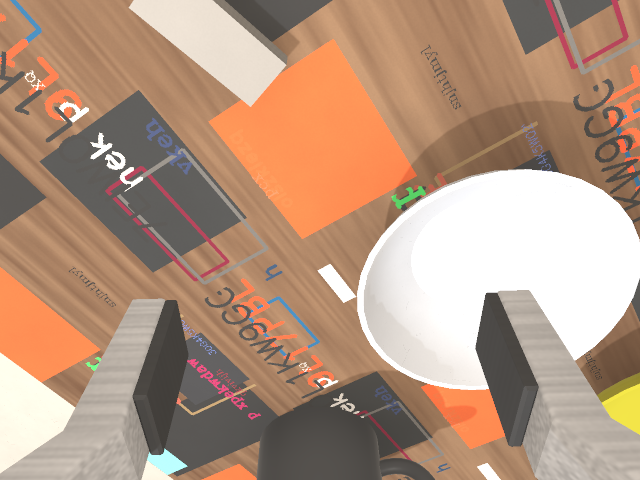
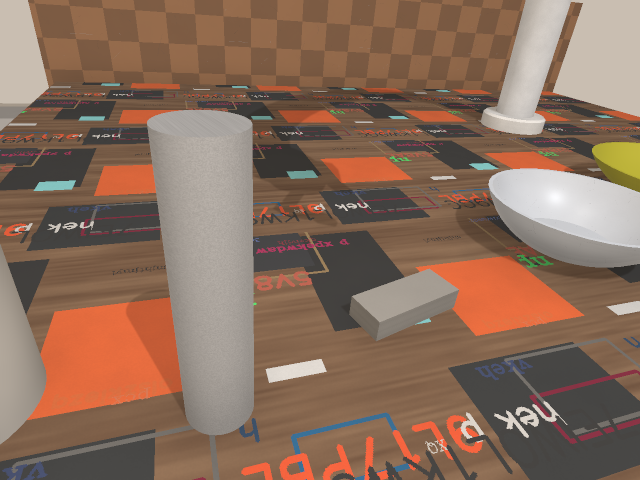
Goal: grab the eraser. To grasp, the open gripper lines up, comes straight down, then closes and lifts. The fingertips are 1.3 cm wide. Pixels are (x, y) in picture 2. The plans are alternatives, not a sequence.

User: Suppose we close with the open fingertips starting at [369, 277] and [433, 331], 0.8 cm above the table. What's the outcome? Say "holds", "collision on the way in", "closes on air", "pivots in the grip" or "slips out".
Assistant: holds

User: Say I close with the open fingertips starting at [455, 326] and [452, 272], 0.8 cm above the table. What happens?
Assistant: It slips out as the fingers close.

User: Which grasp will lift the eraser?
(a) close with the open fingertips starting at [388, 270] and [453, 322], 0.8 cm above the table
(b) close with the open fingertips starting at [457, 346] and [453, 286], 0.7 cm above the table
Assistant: (a)
